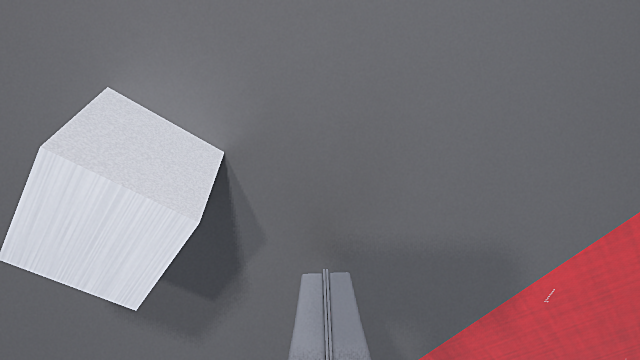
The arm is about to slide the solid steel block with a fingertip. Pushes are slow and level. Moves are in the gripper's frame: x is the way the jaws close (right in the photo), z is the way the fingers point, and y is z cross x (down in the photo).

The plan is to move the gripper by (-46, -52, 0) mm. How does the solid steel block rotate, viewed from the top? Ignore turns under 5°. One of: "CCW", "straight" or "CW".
CCW

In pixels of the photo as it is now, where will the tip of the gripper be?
(136, 155)

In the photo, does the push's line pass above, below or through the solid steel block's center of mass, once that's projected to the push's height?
Above it

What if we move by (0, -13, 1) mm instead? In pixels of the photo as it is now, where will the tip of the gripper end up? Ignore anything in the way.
(324, 255)

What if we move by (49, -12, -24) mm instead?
(518, 318)
